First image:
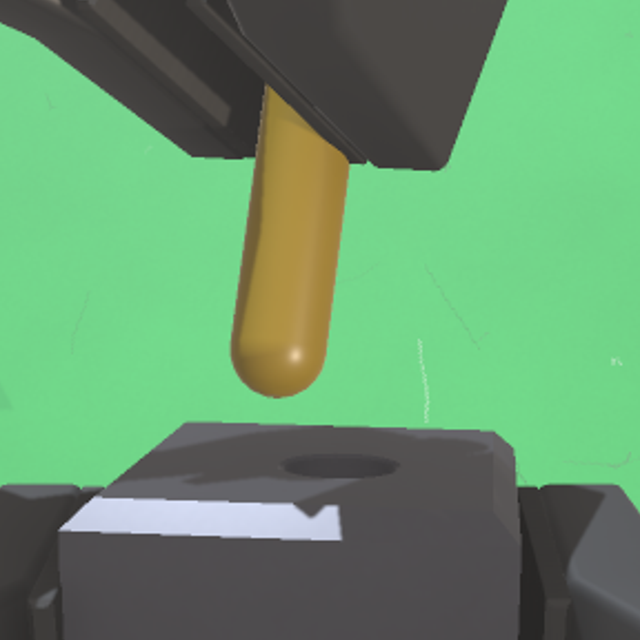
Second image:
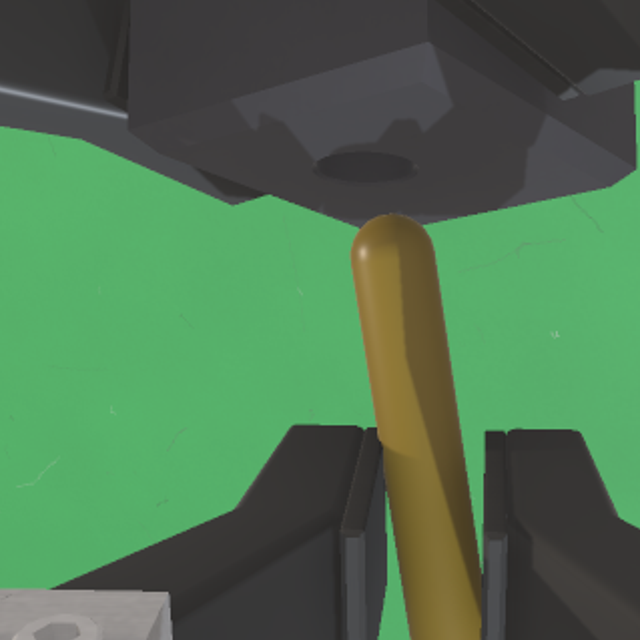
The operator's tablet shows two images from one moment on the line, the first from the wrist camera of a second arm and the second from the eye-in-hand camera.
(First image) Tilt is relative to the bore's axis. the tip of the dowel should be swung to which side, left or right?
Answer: right

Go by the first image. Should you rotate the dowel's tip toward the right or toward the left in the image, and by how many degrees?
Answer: Toward the right, 7°

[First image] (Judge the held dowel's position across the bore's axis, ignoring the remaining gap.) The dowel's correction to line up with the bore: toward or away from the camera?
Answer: Away

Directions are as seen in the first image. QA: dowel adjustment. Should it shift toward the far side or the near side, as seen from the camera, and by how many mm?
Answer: Far side, 2.8 mm

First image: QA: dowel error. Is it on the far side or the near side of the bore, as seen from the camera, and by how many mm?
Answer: Near side, 2.8 mm

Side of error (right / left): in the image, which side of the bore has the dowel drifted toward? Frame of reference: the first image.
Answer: Left

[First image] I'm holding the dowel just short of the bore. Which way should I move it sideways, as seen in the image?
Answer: Right.

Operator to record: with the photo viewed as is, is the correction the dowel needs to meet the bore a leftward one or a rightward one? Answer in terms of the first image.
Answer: Rightward

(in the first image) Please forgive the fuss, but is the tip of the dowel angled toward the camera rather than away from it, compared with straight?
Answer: Yes

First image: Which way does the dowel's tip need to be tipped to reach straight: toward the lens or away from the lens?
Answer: Away from the lens, by 20°.

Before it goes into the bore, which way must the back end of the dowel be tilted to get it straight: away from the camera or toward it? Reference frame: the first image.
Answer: The back end must be tilted 20° toward the camera.
